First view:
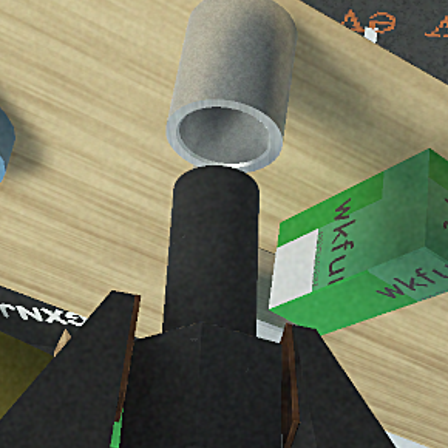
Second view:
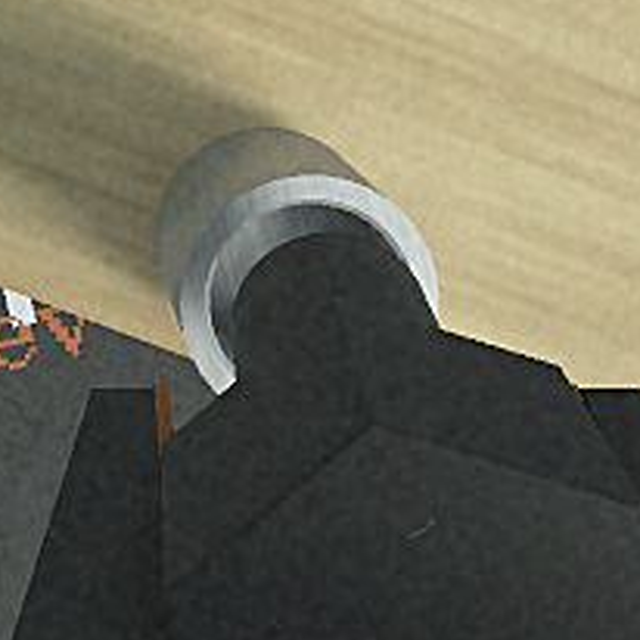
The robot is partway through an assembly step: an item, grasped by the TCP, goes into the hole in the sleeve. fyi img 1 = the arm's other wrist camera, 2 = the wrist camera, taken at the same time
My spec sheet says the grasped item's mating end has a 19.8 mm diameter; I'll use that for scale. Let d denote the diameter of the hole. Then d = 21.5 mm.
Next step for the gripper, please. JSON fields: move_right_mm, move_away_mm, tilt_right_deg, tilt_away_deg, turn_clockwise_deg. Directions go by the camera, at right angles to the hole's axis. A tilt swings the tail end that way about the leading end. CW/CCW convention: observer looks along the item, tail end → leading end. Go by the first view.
{"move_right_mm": -0.4, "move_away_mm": -1.2, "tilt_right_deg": -5, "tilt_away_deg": 3, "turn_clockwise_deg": 0}
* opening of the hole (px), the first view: (223, 138)
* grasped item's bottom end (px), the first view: (216, 192)
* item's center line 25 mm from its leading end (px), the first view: (211, 285)
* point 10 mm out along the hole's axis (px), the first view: (217, 173)
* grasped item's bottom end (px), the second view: (330, 328)
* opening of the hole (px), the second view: (309, 303)
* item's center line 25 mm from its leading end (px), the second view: (356, 421)
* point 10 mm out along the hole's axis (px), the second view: (326, 327)
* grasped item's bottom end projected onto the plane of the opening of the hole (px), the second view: (305, 293)
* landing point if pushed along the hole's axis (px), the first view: (225, 141)
